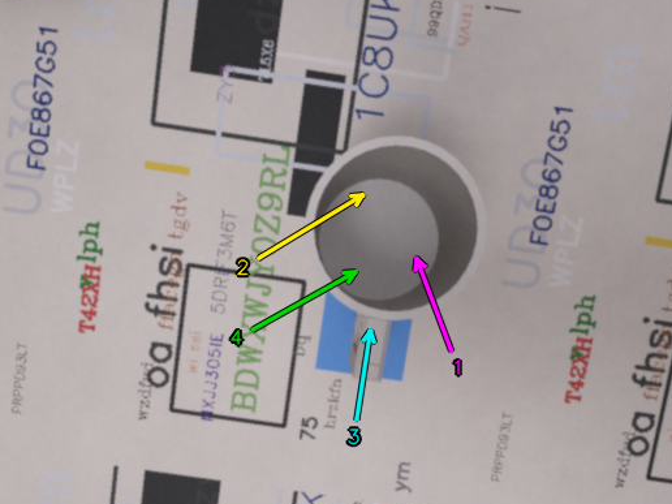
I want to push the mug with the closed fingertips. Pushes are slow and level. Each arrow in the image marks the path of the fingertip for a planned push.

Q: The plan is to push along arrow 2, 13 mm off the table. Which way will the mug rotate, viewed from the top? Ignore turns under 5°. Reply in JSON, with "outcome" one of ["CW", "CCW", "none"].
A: {"outcome": "CW"}
